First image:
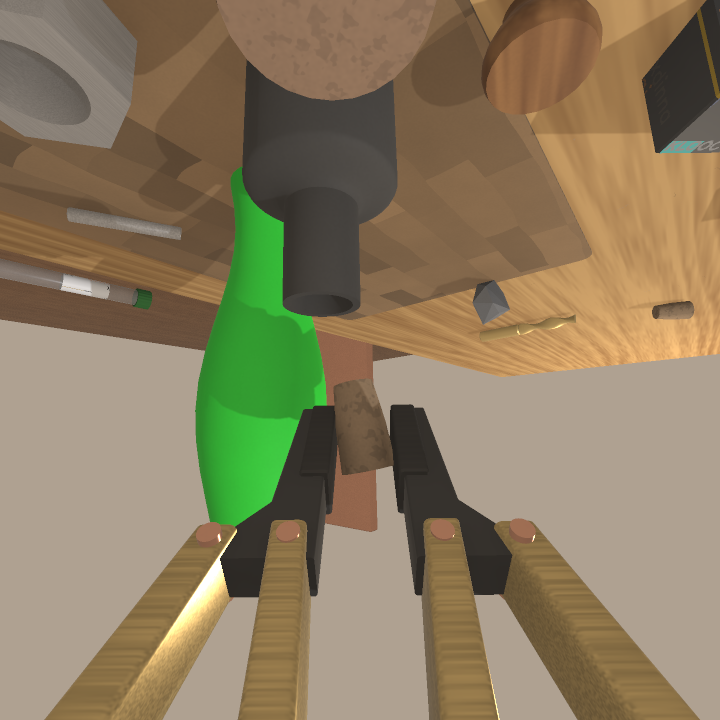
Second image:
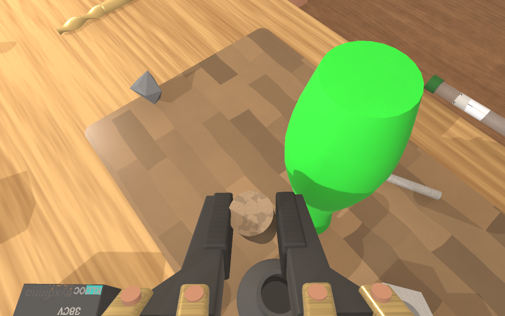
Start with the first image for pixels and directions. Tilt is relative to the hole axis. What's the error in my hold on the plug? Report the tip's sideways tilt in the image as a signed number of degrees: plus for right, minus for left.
-9°

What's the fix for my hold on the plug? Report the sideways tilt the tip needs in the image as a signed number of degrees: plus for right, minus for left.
9°

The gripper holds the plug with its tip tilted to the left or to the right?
The tip is tilted to the left.

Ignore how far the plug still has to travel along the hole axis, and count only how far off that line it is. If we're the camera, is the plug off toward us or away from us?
away from us

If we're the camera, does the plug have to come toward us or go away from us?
toward us

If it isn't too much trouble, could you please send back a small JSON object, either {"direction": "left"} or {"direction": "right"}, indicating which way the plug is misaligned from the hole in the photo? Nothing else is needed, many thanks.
{"direction": "right"}

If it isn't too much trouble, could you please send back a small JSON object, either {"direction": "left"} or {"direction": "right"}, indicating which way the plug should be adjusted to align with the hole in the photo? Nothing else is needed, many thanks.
{"direction": "left"}

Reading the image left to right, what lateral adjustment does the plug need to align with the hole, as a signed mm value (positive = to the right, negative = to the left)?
-8.2 mm

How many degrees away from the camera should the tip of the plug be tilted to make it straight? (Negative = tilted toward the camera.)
-3°

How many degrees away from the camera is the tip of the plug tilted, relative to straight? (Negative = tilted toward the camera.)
3°
